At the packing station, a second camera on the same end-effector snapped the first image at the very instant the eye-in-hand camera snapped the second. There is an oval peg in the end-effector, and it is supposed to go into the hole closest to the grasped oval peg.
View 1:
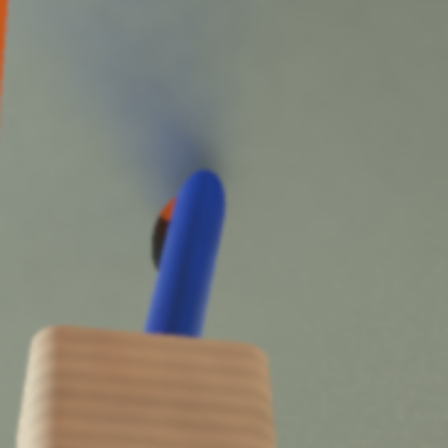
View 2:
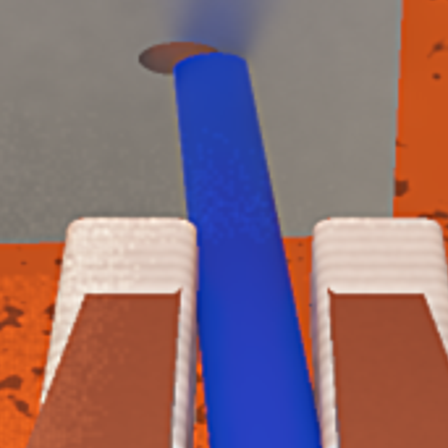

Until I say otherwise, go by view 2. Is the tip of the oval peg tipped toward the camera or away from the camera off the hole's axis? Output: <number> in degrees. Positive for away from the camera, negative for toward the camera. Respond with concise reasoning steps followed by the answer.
If it were straight, the oval peg would be seen about 42° from end-on
It's seen about 32° from end-on
Its back end leans 42 - 32 = 10° toward the camera, so its tip points away from the camera
So: 10
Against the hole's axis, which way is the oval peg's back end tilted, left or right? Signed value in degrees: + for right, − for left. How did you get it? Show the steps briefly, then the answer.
Tip at x=210, y=66
30 mm back along its center line: x=239, y=264
If it were straight, that would be at x=199, y=313
The difference has a component of 35.8 px right
At about 12.54 px/mm, that's 35.8 / 12.54 = 2.9 mm
Its back end leans asin(2.9 / 30) = 6° that way, so its tip points left
So: 6
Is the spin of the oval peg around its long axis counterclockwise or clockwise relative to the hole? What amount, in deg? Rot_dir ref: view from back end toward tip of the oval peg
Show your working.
Across its tip, its midline runs from x=173, y=69 to x=246, y=64
Matched to the hole, that would run from x=173, y=70 to x=246, y=63
So it's rolled about 2° clockwise
So: clockwise, 2 deg
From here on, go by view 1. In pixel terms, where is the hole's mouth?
x=183, y=239
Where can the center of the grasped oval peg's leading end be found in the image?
x=198, y=213
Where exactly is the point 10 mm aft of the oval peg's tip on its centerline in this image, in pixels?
x=180, y=300
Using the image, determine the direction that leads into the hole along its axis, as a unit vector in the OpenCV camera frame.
[0.00, -0.60, 0.80]
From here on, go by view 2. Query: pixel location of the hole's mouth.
x=180, y=58
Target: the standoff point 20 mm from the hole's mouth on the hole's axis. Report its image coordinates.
x=169, y=209
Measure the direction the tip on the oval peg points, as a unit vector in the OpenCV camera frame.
[-0.11, -0.45, 0.89]
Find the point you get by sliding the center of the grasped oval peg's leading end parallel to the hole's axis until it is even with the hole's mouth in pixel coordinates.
x=210, y=62
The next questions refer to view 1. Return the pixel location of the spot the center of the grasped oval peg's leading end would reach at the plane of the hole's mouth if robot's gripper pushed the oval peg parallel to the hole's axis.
x=198, y=207
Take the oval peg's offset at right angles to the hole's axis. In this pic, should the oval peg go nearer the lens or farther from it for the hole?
Farther
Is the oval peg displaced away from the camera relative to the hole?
No
